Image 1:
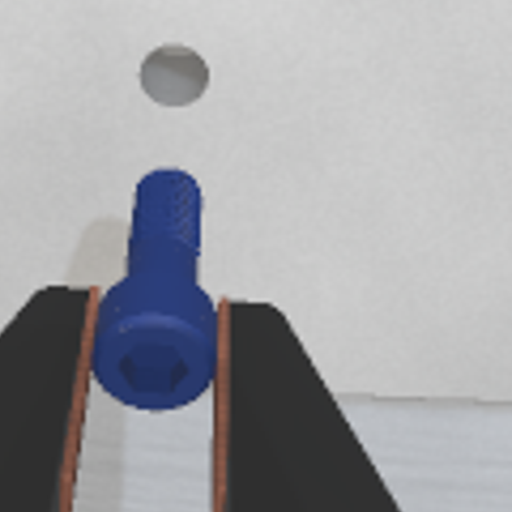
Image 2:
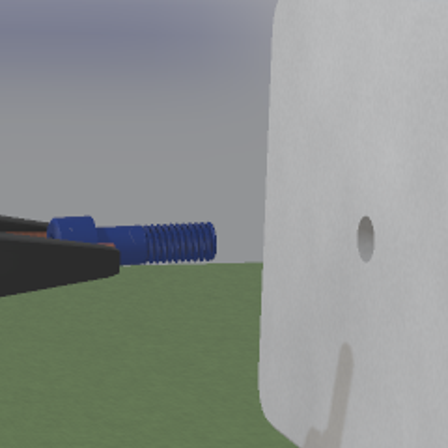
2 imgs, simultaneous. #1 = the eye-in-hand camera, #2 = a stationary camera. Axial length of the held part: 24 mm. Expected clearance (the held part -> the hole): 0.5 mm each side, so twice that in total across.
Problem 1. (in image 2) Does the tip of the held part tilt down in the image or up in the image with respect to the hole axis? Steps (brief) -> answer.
Tip at (211, 241)
10 mm back along its center line: (145, 244)
If it were straight, that would be at (146, 241)
The difference has a component of 3.3 px down in the image
At about 6.78 px/mm, that's 3.3 / 6.78 = 0.5 mm
Its rear end leans asin(0.5 / 10) = 3° that way, so its tip points up in the image
So: Up
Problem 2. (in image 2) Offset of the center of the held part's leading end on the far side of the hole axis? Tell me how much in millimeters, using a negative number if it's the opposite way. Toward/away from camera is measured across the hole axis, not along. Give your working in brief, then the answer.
Image 2: tip at (211, 241), hole at (365, 239)
Image 1: tip at (168, 194), hole at (174, 76)
Let g be the gap along the axis, d the offset away from image 2's camera, and s the offset downward in image 2
s ≈ 0.3 mm
In image 2 it looks 22.3 mm out along the axis: 0.93 g + 0.36 d = 22.3
In image 1 it looks 0.4 mm across the axis (right is positive): -0.98 d + 0.17 s = 0.4
Solving: g = 24.1 mm, d = -0.4 mm
So: -0.4
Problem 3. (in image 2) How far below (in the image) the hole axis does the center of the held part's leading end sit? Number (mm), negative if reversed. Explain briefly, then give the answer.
Tip at (211, 241), hole at (365, 239)
Gap along the axis ≈ 24.1 mm
Pushed straight in, it lands at (366, 241)
Its miss has a component of 1.8 px down in the image
Scale that way ≈ 6.65 px/mm
Offset = 1.8 / 6.65 = 0.3 mm
So: 0.3
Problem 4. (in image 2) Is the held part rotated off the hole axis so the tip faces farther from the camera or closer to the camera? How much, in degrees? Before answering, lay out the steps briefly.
If it were straight, the held part would be seen about 73° from end-on
It's seen about 74° from end-on
Its rear end leans 74 - 73 = 1° farther from the camera, so its tip points closer to the camera
So: 1° closer
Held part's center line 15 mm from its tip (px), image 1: (159, 296)
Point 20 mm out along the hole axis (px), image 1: (165, 169)
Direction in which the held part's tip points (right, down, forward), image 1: [0.05, -0.42, 0.91]
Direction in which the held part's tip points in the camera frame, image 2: [0.99, -0.04, 0.14]
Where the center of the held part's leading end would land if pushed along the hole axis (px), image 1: (178, 78)
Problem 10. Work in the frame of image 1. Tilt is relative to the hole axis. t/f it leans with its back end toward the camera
false
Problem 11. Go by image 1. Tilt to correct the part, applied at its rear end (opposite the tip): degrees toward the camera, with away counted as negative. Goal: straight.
3°
